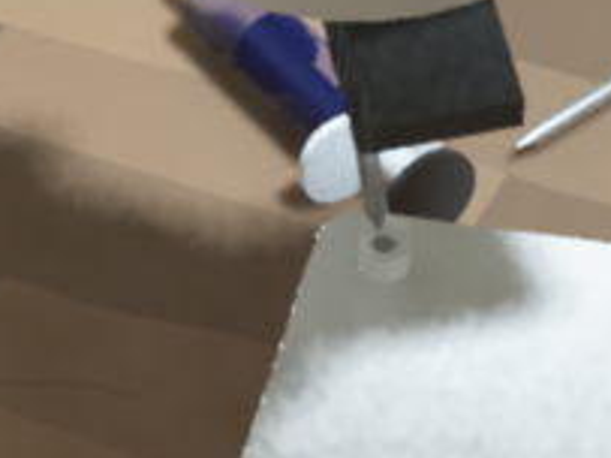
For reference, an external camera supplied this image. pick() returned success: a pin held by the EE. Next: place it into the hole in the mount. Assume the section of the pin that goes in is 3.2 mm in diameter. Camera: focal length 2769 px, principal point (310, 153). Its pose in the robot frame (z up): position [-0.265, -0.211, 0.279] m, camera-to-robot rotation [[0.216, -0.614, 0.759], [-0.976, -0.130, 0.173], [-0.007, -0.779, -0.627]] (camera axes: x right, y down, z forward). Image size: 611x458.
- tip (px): (379, 229)
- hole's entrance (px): (384, 243)
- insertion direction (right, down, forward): [0.01, 0.78, 0.63]
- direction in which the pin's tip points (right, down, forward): [0.11, 0.57, 0.81]
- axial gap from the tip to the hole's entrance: 1 mm
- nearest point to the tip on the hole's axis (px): (384, 236)
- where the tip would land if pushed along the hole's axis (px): (379, 236)
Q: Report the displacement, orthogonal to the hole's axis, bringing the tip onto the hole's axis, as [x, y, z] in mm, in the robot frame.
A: [-1.3, -1.0, 0.0]
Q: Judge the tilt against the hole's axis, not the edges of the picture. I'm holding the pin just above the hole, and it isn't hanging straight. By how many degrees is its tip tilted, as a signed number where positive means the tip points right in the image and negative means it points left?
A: 5°
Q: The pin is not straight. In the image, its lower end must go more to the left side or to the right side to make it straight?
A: left
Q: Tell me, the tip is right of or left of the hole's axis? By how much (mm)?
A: left, 1 mm
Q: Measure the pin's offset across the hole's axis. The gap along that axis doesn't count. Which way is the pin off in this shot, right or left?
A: It's off to the left.
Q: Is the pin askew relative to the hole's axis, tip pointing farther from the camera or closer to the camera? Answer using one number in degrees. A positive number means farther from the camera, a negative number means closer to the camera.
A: 16
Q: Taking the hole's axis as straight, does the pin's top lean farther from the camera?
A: no
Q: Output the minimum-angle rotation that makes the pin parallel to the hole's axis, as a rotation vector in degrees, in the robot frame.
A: [2, 17, 0]
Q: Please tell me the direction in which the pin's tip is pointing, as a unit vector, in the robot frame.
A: [0.29, -0.04, -0.96]
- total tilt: 17 deg
